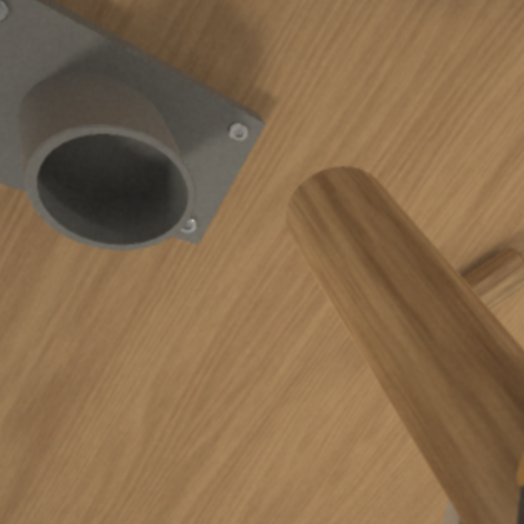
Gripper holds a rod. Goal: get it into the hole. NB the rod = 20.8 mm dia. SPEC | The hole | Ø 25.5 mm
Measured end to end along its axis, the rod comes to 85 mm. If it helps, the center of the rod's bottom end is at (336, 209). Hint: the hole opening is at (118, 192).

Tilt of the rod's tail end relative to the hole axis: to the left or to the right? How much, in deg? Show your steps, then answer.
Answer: Tip at (336, 209)
50 mm back along its center line: (457, 377)
If it were straight, that would be at (462, 369)
The difference has a component of 5.8 px to the left
At about 6.53 px/mm, that's 5.8 / 6.53 = 0.9 mm
Its tail end leans asin(0.9 / 50) = 1° that way, so its tip points to the right
Answer: Left, 1 deg
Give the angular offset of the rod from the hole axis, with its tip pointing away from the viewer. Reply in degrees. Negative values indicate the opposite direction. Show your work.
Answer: If it were straight, the rod would be seen about 35° from end-on
It's seen about 36° from end-on
Its tail end leans 36 - 35 = 1° away from the viewer, so its tip points toward the viewer
Answer: -1
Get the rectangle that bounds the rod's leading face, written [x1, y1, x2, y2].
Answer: [293, 171, 375, 245]
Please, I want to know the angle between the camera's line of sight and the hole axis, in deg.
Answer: 27 deg
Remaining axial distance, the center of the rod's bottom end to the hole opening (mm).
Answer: 33.7 mm
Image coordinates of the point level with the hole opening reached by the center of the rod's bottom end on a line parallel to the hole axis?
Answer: (282, 141)
